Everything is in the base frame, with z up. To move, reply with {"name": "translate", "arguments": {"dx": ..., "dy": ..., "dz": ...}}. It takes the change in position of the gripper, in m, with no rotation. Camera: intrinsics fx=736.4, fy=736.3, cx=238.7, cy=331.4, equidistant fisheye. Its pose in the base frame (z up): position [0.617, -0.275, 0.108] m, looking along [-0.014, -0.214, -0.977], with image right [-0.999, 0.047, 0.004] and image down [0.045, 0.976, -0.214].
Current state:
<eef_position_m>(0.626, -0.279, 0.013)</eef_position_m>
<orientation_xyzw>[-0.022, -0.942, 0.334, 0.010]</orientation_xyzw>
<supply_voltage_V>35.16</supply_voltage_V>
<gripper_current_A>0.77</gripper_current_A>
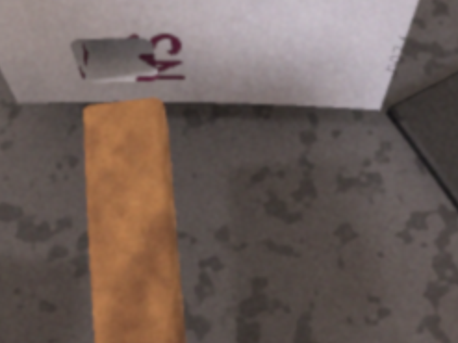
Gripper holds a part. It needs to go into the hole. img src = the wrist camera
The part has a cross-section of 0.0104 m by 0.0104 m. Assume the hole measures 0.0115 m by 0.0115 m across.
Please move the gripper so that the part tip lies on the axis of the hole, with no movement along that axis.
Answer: {"name": "translate", "arguments": {"dx": 0.003, "dy": 0.000, "dz": -0.001}}
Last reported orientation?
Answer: [-0.022, -0.942, 0.334, 0.010]
